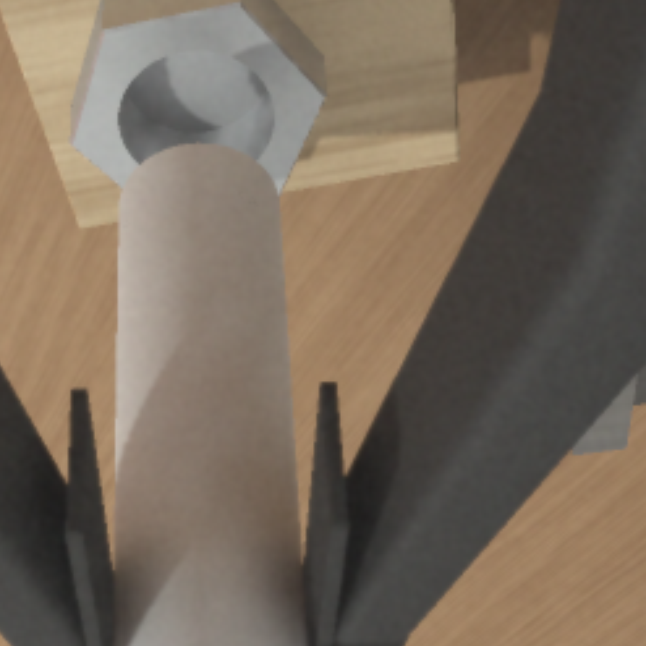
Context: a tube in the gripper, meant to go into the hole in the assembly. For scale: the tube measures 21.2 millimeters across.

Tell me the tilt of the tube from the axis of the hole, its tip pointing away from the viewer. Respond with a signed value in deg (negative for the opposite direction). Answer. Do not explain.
-0.7
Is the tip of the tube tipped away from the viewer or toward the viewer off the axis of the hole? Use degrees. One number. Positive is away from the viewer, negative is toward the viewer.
-0.7
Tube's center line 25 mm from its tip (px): (203,356)
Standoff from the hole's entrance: 17.4 mm
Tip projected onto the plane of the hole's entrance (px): (197,121)
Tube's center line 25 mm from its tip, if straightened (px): (202,354)
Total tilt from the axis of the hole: 0.7°
